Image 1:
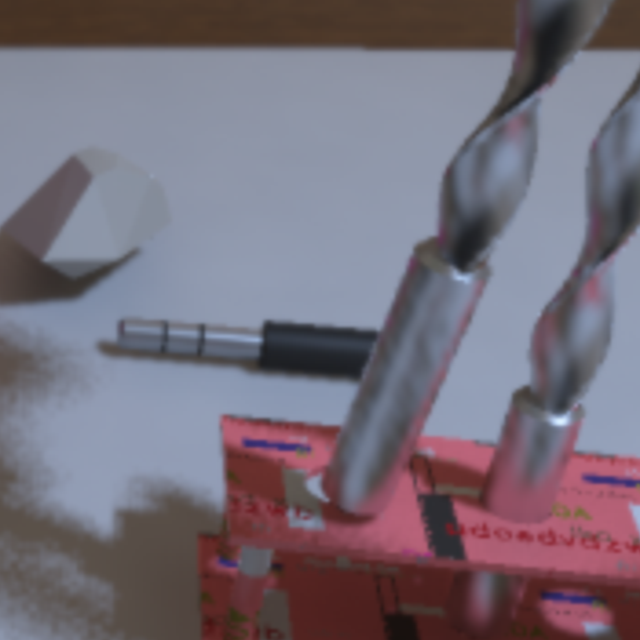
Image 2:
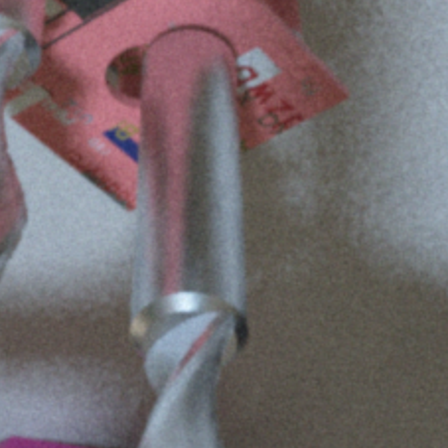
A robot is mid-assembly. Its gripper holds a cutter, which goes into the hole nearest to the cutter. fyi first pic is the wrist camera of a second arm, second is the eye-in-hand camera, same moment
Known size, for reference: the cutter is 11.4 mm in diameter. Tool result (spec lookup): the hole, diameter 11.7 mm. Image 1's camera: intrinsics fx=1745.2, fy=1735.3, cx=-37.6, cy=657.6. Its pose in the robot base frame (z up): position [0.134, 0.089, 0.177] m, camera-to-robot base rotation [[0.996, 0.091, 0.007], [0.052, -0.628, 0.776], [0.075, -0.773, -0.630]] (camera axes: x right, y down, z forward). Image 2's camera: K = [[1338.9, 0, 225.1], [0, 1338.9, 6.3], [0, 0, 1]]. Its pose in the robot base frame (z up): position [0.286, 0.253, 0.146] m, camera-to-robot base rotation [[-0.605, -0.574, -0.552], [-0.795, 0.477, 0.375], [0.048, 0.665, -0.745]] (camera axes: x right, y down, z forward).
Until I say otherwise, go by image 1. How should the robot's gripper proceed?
Tilt the cutter's rear end 6.9° left, pivoting on its leading end. Shift the cutter 2.2 mm left and 6.1 mm away from the camera. Then push it straight in.
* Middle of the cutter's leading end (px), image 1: (352, 498)
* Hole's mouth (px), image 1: (341, 485)
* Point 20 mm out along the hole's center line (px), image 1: (369, 377)
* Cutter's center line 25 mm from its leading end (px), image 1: (408, 365)
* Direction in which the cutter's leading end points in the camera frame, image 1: [-0.18, 0.72, 0.67]
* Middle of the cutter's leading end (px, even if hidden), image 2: (189, 62)
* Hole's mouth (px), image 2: (151, 77)
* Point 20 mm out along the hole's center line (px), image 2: (152, 201)
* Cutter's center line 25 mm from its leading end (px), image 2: (189, 203)
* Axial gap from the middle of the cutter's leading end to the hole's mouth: 1.9 mm
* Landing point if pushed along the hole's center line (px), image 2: (188, 51)
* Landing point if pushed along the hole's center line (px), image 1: (349, 508)

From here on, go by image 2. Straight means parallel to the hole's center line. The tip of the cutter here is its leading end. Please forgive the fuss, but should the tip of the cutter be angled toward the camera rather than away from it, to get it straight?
Yes
